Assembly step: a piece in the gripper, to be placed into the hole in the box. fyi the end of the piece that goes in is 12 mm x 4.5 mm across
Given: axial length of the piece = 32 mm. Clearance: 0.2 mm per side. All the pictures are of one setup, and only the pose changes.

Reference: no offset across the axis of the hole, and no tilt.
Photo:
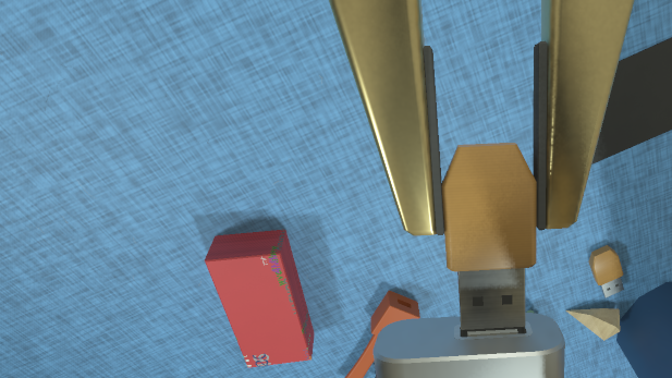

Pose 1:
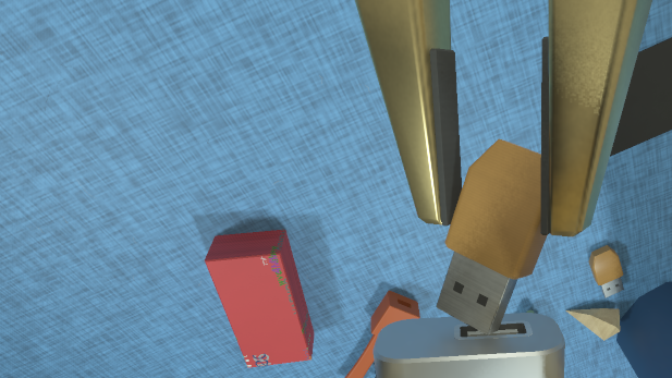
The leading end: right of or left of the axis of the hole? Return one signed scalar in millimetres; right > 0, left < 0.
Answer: -4.9

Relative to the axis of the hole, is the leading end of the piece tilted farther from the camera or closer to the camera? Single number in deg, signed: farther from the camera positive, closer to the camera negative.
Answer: -1

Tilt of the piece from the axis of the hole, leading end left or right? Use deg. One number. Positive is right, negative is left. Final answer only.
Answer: -21

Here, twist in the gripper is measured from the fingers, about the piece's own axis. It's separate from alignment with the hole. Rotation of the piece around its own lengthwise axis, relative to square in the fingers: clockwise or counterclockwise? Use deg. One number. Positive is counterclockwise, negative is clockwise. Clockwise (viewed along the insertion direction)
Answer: 2

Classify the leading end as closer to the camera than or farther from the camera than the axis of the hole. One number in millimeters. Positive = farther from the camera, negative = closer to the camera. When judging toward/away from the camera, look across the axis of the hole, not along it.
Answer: 0.4

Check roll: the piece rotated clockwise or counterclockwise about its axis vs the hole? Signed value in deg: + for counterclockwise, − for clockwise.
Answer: -32

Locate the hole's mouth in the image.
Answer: [492, 330]

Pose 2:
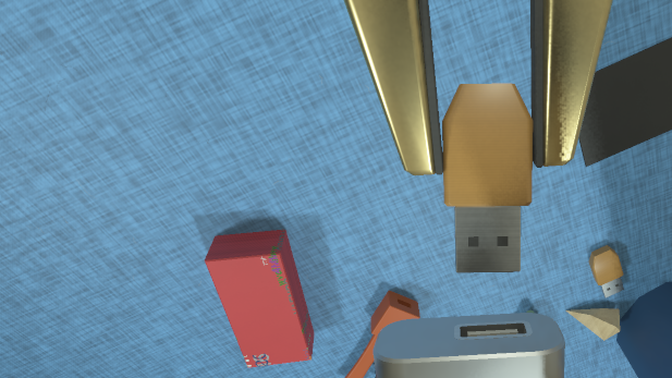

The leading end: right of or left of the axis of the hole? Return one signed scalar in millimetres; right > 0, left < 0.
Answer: -0.6

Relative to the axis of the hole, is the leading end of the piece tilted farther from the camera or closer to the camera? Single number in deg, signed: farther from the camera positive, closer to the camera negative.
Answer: -9

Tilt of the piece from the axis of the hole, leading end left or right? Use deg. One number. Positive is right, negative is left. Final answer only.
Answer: -2

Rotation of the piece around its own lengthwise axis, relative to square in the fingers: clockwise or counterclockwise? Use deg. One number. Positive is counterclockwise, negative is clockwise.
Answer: 0

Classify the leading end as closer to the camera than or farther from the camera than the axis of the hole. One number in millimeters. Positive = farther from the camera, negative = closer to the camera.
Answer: 3.9

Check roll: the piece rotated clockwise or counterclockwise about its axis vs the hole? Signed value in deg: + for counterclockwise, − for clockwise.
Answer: -1

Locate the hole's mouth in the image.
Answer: [492, 330]

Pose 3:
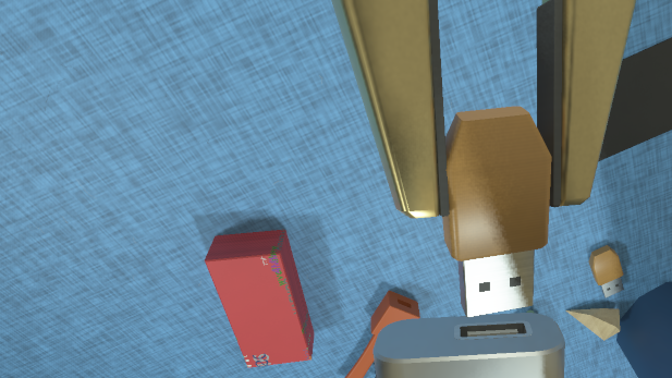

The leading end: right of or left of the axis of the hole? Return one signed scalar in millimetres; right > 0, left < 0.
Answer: 0.9

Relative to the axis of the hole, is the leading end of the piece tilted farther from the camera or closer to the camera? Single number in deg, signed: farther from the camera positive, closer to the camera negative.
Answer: 13

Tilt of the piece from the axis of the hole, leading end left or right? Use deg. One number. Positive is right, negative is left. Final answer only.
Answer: 0

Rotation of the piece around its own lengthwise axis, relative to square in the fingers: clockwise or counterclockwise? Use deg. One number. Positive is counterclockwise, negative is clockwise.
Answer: -5

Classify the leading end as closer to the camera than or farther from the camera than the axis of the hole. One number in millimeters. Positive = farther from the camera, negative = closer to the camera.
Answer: -5.0

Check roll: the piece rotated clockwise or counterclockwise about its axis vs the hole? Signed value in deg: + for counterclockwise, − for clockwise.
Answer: 11

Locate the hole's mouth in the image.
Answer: [492, 330]

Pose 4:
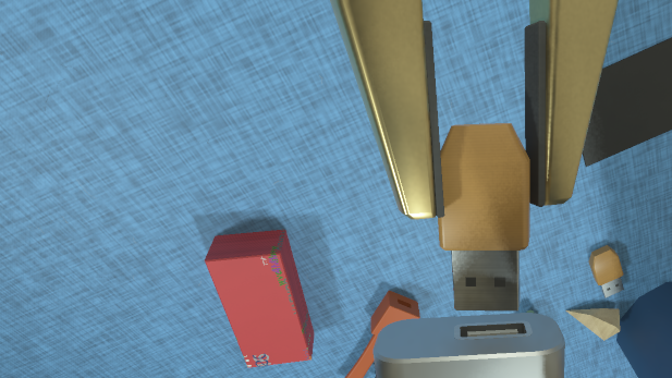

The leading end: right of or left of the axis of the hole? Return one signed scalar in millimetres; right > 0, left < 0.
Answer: -0.8

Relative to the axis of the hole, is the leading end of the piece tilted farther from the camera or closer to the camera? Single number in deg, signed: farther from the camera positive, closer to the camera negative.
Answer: 0

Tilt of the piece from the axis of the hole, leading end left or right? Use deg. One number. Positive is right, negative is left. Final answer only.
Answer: 0

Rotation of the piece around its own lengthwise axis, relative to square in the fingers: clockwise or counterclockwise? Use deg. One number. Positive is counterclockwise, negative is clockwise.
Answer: -25

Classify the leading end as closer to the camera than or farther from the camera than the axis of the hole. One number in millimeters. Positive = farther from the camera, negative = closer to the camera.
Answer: 1.4

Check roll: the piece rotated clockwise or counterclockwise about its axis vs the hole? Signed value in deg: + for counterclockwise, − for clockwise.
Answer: -10

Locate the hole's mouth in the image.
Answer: [492, 330]
